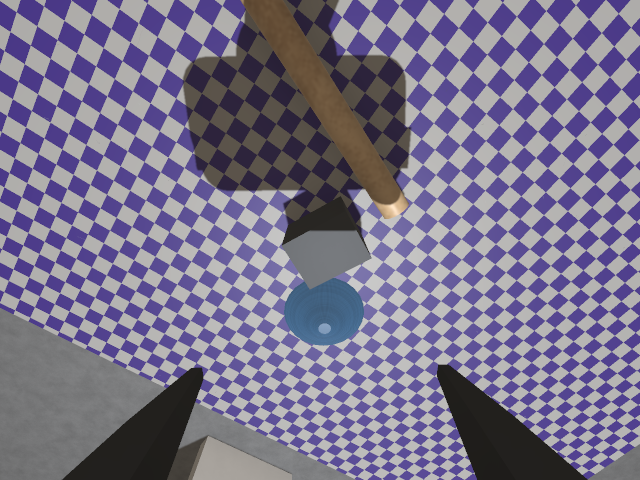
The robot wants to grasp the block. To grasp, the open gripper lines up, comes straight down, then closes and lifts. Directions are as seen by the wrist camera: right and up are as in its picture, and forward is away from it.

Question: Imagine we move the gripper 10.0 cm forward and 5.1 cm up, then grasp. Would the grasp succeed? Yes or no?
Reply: Yes

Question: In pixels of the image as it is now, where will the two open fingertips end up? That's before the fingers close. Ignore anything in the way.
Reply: (258, 236) and (382, 234)
